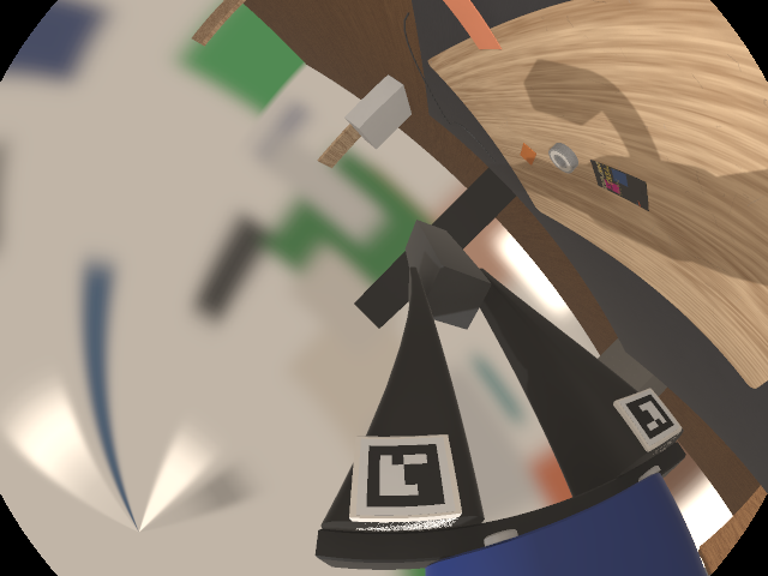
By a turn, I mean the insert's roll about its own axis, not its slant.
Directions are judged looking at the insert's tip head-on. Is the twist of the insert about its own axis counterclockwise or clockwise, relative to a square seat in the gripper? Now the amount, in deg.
19.1° counterclockwise
